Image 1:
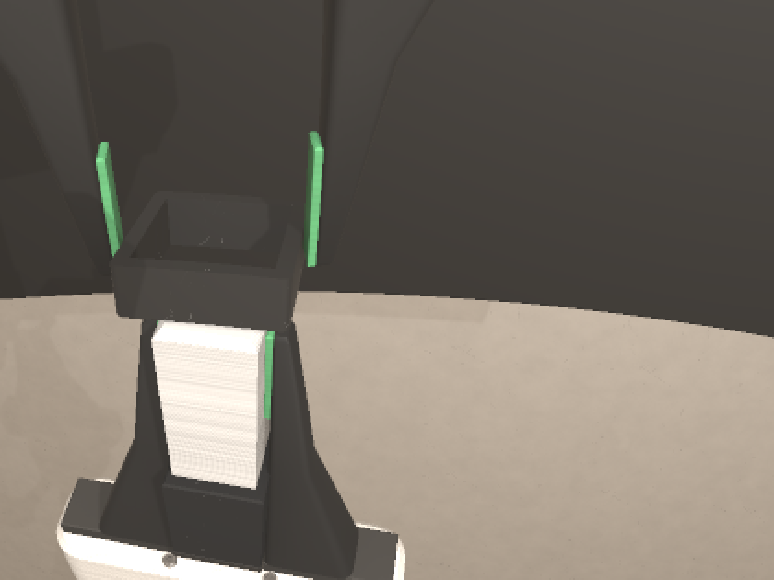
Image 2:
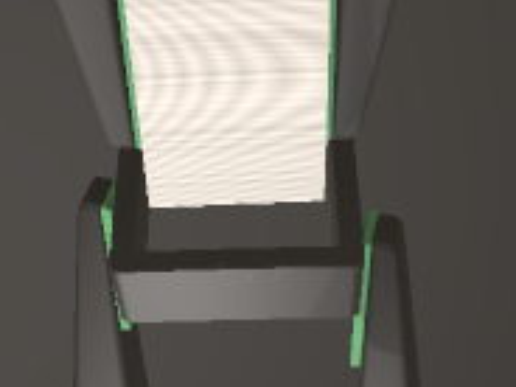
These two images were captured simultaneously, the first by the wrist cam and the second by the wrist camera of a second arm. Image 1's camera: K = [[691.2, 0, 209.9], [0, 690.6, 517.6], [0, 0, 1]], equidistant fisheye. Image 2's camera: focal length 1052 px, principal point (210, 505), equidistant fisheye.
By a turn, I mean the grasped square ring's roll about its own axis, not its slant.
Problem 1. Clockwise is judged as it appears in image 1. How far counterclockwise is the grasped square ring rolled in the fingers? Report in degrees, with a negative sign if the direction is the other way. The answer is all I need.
-13

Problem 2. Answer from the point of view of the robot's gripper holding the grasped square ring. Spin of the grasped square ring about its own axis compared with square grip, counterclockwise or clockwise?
clockwise
